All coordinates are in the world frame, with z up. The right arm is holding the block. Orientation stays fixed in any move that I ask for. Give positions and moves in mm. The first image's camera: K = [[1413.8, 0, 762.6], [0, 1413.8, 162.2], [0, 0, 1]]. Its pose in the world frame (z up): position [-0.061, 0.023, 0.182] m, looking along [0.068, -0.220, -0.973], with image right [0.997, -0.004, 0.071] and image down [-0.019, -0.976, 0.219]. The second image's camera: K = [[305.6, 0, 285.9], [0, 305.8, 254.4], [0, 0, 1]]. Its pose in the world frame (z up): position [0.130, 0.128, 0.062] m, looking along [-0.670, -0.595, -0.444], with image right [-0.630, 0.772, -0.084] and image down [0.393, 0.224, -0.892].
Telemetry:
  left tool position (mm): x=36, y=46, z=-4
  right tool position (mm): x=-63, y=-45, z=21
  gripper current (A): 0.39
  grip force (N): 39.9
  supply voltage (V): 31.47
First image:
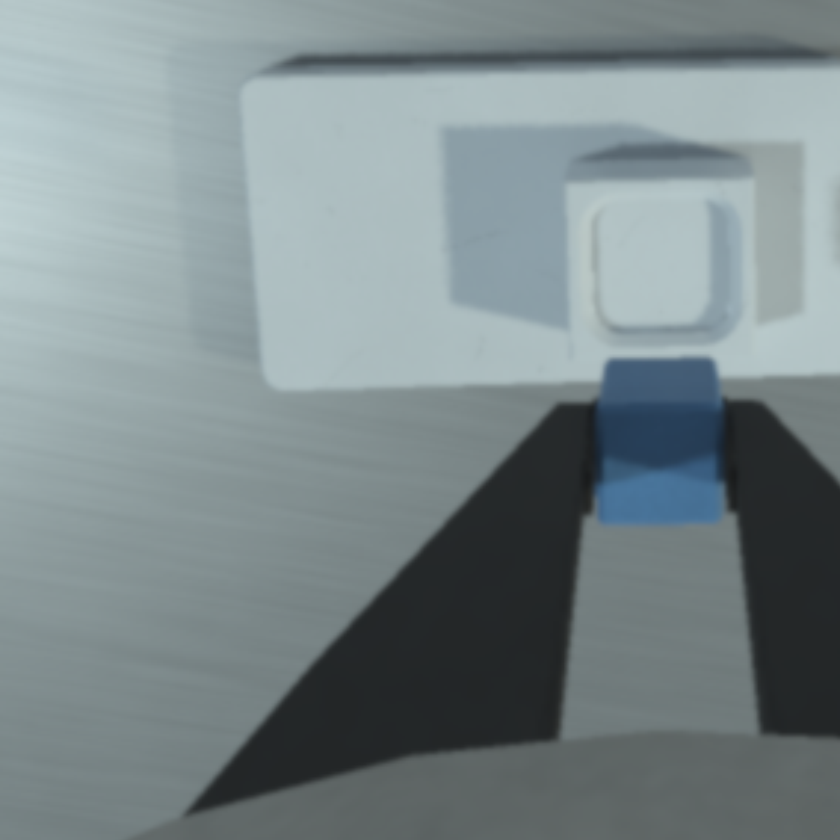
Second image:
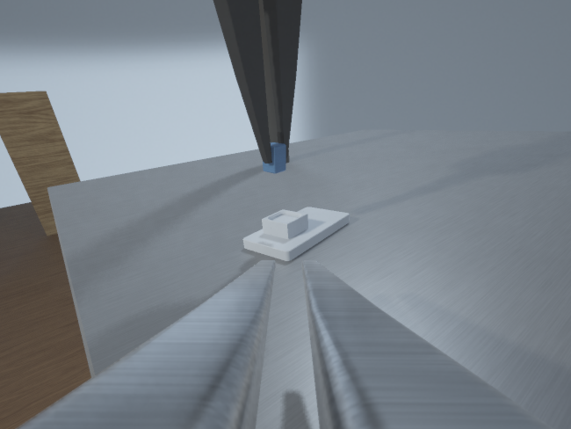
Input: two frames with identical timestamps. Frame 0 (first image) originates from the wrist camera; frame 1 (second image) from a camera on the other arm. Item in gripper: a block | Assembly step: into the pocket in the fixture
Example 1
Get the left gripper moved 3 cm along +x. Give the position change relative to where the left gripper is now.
x=30, y=0, z=0
